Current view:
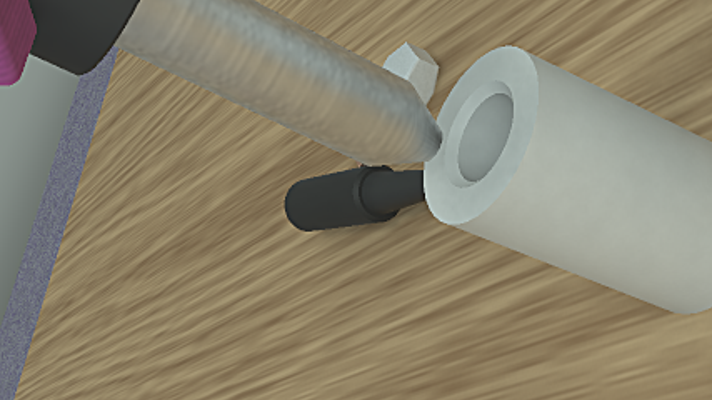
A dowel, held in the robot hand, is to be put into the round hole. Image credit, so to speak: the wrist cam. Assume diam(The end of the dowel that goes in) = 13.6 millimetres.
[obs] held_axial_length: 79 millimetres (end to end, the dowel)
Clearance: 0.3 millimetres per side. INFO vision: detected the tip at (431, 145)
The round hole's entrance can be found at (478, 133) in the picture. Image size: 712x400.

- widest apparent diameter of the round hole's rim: 95 px
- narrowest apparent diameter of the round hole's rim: 47 px

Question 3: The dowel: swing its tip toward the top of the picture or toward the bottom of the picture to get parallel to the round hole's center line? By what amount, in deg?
up, 3°
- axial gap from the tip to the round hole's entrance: 6 mm
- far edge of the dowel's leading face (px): (424, 141)
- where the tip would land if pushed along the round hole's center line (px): (466, 159)
